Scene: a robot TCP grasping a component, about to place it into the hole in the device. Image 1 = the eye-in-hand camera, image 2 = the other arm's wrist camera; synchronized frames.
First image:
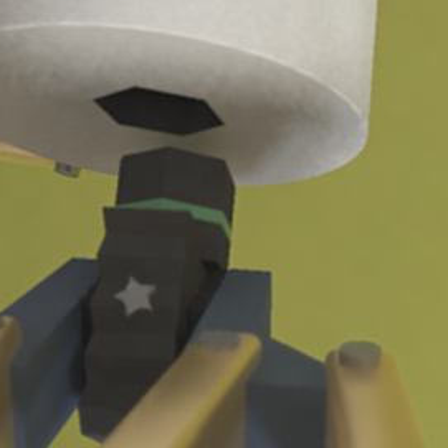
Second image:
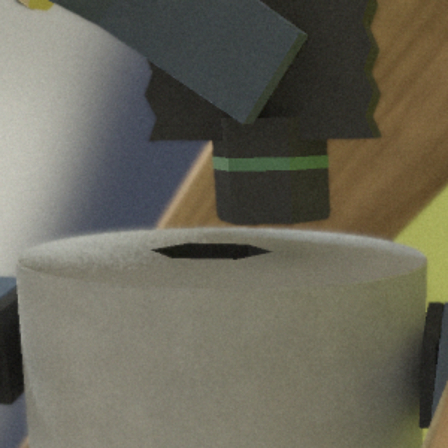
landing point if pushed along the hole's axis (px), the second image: [274, 251]
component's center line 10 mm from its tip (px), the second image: [269, 149]
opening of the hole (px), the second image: [211, 250]

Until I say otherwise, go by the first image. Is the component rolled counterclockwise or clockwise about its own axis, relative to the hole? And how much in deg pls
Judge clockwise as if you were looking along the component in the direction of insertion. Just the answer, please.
8.1° clockwise

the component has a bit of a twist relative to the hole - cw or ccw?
cw

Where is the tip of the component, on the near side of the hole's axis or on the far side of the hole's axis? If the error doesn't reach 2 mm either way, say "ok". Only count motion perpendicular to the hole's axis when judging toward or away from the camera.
far side
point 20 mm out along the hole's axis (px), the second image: [208, 108]
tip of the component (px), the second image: [273, 220]
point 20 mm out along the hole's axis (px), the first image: [143, 260]
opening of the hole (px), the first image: [160, 112]
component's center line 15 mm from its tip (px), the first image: [169, 272]

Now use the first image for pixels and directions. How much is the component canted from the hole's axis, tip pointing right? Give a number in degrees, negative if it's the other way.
-0.1
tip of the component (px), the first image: [180, 168]
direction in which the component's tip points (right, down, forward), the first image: [0.05, -0.97, 0.25]
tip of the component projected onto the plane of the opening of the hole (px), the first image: [183, 136]

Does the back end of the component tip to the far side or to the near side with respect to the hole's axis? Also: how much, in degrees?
2.9° to the near side
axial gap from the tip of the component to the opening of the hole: 4.6 mm

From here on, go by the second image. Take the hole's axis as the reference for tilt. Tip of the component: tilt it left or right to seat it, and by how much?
Left by 2.5°

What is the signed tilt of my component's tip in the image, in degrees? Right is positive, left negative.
2.5°

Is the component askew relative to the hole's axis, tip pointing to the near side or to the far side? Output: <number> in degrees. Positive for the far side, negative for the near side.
-1.4

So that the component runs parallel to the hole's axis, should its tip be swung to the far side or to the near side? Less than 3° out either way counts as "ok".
ok
